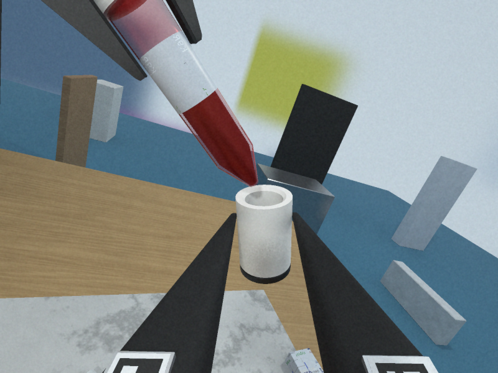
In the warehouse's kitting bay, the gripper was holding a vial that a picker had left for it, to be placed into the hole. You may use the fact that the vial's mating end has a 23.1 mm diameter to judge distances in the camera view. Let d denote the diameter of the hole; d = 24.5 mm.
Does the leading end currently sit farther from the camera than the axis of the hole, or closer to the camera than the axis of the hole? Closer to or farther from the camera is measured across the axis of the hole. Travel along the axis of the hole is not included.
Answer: Closer
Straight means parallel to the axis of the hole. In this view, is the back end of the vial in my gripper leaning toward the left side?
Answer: Yes
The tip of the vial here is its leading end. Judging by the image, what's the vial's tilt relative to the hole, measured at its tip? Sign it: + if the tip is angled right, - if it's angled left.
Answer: 28.3°
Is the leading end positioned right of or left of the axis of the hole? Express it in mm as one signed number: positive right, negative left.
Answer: -6
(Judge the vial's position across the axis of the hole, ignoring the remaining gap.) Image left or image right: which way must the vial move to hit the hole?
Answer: Image right
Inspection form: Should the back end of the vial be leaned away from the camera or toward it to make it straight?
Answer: The back end should be leaned 8.2° away from the camera.
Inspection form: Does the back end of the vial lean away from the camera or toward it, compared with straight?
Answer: The back end leans 8.2° toward the camera.
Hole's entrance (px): (263,195)
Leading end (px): (253,183)
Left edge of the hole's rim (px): (244,196)
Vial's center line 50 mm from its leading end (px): (203,109)
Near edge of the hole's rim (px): (264,204)
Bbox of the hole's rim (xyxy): [244, 188, 283, 204]
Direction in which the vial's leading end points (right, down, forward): [0.51, 0.74, 0.44]
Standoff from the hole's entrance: 13 mm
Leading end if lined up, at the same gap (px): (263,176)
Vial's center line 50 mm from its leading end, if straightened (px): (250,92)
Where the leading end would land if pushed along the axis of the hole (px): (254,203)
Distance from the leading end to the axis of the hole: 12 mm
